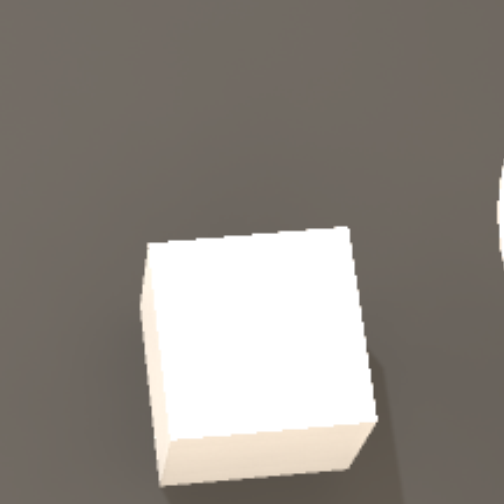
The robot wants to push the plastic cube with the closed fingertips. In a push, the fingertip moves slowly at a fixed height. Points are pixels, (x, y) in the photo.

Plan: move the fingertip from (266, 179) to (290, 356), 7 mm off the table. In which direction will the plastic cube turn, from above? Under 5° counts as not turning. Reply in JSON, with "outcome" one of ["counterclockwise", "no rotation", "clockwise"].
{"outcome": "clockwise"}
